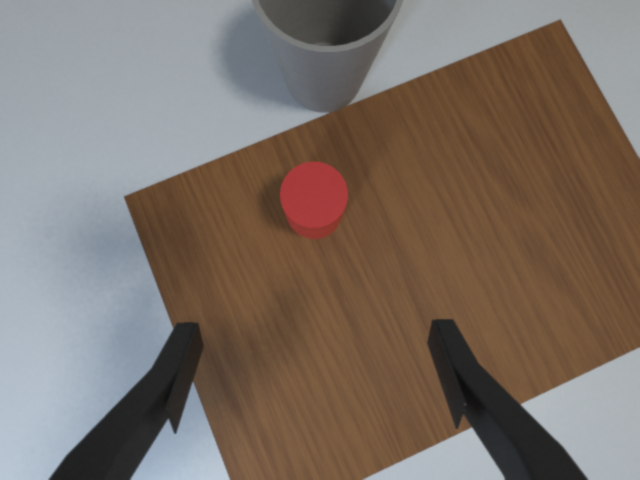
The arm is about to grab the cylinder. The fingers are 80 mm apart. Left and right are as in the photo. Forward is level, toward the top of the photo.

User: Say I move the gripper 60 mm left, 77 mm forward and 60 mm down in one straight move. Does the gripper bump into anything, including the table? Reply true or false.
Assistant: false

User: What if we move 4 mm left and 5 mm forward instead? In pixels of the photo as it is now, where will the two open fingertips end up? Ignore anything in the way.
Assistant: (191, 320) and (418, 317)

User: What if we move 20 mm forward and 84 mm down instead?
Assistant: (246, 283) and (384, 281)

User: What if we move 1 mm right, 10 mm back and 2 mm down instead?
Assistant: (203, 362) and (429, 359)

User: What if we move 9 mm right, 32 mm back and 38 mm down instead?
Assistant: (243, 399) and (425, 396)
